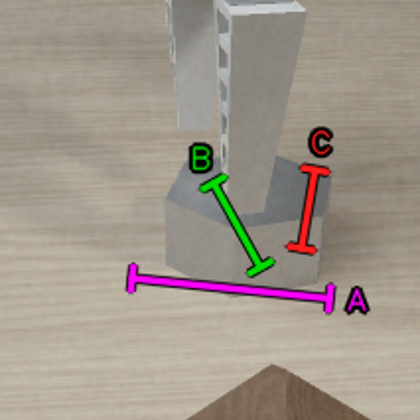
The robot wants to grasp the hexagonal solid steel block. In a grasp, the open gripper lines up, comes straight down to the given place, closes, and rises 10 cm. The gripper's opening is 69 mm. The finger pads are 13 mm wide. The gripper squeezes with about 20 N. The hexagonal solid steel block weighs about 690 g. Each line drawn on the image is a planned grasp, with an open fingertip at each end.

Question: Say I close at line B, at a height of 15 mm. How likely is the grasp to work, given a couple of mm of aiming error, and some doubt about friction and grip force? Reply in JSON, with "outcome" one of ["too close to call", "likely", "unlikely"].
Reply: {"outcome": "likely"}
